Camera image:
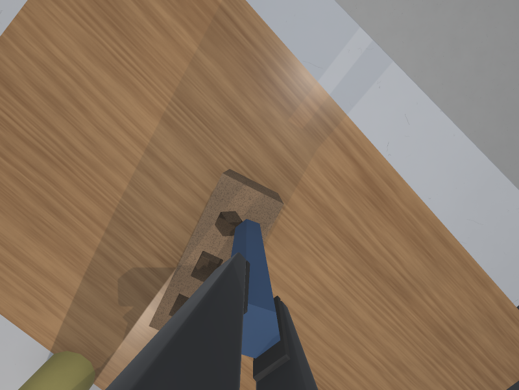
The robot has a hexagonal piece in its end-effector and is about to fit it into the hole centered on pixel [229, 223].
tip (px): [248, 232]
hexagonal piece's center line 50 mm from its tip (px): [249, 258]
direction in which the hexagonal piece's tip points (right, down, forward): [-0.05, -0.17, 0.98]
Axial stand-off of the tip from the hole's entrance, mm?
Hard to tell from this far: probably 4 to 25 mm. A closer look would help.
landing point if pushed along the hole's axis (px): [248, 229]
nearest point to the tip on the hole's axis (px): [228, 226]
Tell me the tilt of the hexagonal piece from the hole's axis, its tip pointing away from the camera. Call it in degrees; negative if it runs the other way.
1
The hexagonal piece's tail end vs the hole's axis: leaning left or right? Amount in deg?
right, 2 degrees
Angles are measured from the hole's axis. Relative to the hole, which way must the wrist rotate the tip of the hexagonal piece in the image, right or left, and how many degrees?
Right, 2 degrees
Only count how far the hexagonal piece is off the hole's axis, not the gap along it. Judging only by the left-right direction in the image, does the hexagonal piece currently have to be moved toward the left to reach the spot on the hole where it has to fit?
Yes
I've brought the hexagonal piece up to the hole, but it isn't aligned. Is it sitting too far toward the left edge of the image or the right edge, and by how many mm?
The right edge, 17.5 mm
